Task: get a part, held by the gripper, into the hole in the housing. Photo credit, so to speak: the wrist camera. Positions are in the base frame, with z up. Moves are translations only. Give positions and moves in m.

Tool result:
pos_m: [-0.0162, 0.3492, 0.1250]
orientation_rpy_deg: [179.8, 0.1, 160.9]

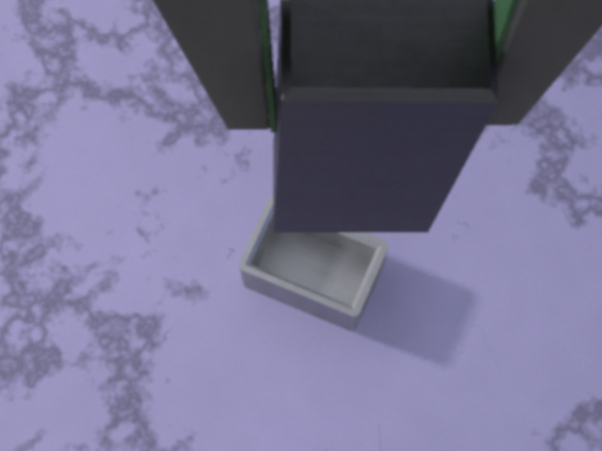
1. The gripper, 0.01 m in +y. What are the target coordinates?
[-0.0162, 0.3592, 0.1250]
